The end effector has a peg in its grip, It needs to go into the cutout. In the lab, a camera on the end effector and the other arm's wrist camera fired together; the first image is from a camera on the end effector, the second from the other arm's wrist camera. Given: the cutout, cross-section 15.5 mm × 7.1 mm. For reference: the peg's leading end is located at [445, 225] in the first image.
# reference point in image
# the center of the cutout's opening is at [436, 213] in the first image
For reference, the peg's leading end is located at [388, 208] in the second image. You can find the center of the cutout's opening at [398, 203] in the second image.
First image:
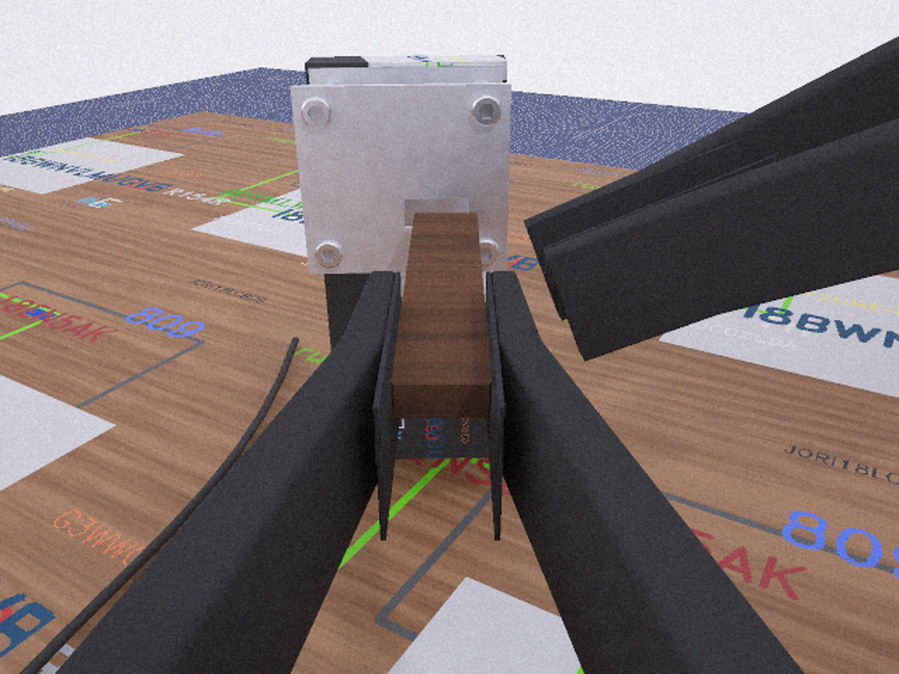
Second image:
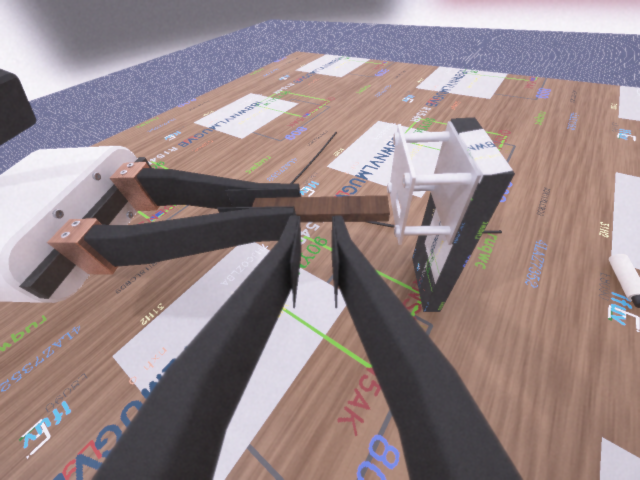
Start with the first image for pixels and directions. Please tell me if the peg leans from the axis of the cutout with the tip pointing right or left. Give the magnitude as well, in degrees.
right, 0.7°
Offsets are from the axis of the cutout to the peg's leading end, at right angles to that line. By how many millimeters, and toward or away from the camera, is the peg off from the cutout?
1.1 mm away from the camera.
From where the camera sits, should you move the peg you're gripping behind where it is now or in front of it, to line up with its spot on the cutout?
In front
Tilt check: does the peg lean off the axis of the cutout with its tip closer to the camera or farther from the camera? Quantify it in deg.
closer, 0.3°
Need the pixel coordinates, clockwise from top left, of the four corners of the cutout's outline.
[403, 199], [469, 198], [469, 227], [404, 228]
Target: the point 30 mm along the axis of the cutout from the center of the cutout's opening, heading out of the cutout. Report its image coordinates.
[435, 259]
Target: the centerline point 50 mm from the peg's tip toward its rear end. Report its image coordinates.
[443, 319]
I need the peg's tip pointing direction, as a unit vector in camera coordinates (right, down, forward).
[0.00, -0.46, 0.89]
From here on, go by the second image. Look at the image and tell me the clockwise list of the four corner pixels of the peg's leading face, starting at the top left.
[387, 195], [390, 213], [388, 221], [386, 203]
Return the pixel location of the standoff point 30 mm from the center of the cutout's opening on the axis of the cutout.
[343, 205]
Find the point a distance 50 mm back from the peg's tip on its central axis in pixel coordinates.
[299, 209]
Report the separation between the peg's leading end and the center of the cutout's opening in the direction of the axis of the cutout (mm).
5.5 mm
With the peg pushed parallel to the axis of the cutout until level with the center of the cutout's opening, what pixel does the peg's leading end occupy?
[398, 207]
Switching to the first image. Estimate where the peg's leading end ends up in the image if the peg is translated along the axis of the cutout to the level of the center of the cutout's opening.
[445, 217]
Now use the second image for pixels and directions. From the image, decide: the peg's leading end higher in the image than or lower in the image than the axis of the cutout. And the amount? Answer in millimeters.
lower, 2.2 mm
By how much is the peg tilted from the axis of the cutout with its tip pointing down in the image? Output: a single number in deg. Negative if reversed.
0.3
